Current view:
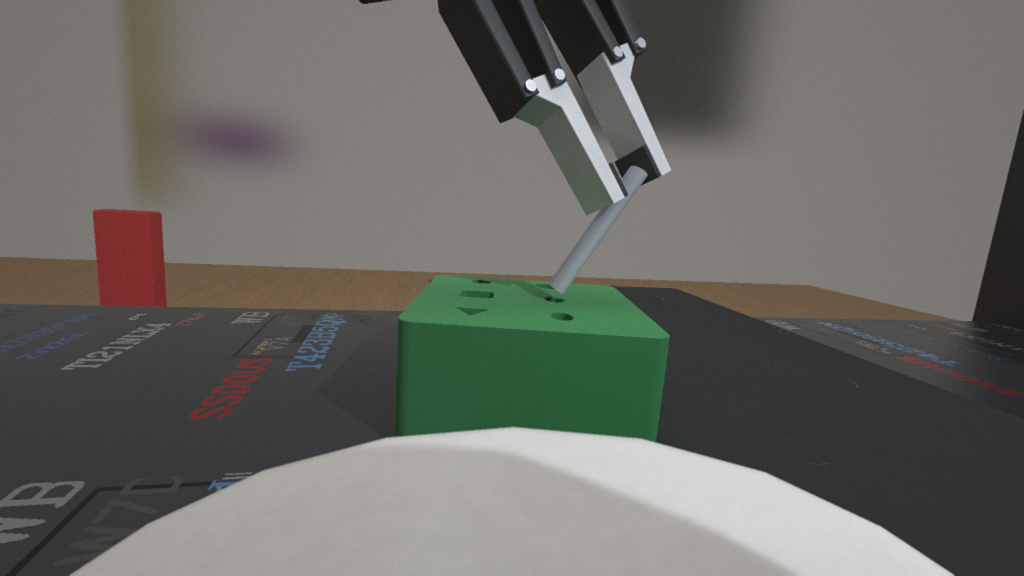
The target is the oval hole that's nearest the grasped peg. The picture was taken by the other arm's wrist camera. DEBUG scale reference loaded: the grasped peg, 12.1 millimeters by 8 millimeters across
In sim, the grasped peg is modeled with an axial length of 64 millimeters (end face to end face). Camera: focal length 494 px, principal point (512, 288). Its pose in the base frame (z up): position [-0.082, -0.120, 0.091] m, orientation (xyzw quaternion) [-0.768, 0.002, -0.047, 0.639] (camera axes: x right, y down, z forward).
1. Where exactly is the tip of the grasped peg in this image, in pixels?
(555, 288)
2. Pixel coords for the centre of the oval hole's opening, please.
(554, 299)
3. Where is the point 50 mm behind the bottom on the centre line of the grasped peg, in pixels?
(620, 196)
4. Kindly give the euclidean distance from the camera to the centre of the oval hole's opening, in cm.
22.5 cm
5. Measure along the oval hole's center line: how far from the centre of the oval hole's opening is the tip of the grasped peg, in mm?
4.8 mm
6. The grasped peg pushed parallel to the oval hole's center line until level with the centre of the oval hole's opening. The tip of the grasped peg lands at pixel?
(554, 299)
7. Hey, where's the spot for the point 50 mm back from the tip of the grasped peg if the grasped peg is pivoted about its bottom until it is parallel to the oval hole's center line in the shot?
(565, 176)
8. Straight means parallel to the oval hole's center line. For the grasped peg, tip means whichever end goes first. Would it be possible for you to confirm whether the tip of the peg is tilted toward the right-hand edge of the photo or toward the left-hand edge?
It is tilted toward the left-hand edge.
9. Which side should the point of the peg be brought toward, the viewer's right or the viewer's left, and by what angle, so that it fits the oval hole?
The viewer's right, 30°
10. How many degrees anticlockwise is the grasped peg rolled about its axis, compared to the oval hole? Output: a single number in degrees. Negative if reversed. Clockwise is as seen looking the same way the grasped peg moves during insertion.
8
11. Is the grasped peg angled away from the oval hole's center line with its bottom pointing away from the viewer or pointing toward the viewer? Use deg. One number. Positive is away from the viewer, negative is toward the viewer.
-8
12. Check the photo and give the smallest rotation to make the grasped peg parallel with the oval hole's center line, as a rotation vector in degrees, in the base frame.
[2, -31, 0]
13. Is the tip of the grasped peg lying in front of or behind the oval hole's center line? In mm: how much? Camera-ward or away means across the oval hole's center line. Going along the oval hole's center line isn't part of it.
Unclear from this view: somewhere between 4.0 mm in front and 6.0 mm behind. A closer look or another angle would help.
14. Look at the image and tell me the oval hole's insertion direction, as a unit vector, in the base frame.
[0.00, 0.00, -1.00]
